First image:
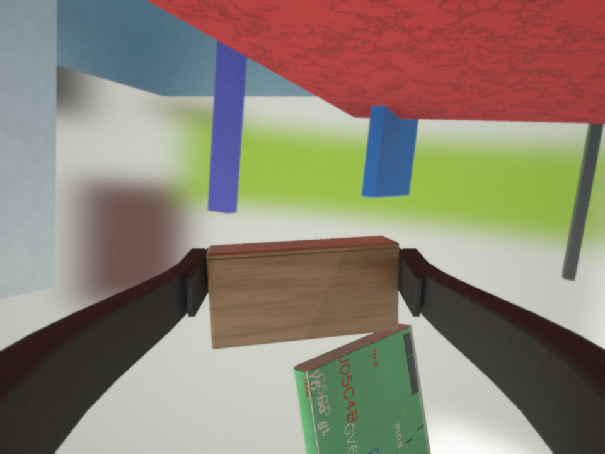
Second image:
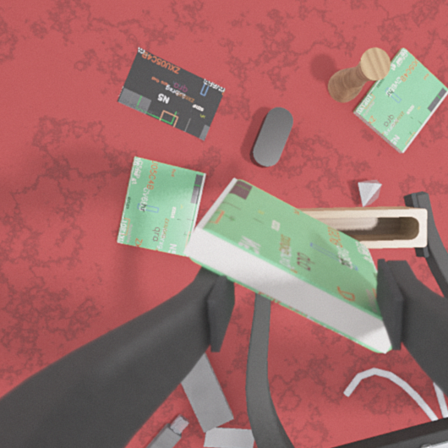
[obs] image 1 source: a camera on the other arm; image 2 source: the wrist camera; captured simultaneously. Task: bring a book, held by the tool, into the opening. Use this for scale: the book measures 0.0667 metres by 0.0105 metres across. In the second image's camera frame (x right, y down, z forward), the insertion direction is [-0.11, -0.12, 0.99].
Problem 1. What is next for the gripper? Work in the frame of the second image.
Swing the book's tail end 5° to the right and 10° toward the top of the picture, pivoting on its leading end. Roll it 29° anticlockwise, as seen from its tail end. Move the book 0.0237 m to the right and 0.0039 m toward the bottom of the picture. Then slide it straight in.
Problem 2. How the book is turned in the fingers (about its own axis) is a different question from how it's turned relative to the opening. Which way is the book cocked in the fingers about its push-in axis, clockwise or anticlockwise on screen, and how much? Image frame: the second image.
clockwise, 29°
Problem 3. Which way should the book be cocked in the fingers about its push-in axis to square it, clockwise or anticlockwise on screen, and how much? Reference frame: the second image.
anticlockwise, 29°
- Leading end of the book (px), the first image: x=357, y=344
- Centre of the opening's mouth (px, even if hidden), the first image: x=305, y=330
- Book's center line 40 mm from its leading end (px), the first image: x=371, y=436
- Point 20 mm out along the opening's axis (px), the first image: x=306, y=376
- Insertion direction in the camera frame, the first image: [-0.02, -0.99, -0.15]
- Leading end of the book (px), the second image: x=299, y=223
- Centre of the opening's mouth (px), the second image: x=348, y=229
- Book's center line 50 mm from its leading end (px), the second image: x=297, y=259
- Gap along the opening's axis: 0.0107 m
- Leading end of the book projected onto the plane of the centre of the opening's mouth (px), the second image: x=297, y=221
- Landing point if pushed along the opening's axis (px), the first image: x=357, y=320
